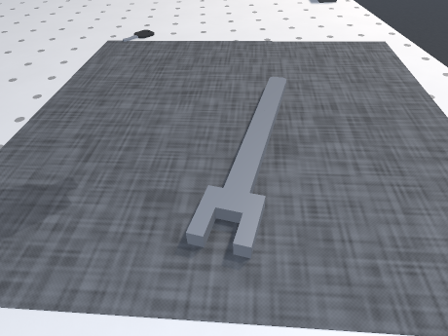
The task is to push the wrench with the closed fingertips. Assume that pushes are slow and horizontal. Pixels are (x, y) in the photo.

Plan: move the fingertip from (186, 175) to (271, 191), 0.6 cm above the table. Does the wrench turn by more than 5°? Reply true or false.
true
